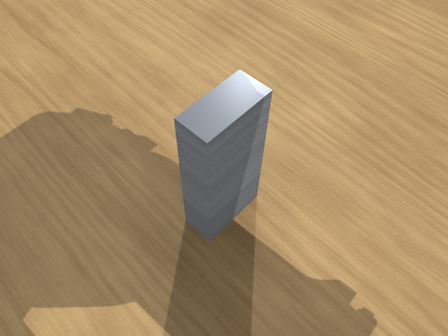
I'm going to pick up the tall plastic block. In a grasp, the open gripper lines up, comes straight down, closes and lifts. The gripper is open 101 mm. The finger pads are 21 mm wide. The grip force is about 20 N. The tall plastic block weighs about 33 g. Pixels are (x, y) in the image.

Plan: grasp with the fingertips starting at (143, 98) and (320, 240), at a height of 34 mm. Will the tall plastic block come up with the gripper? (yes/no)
yes
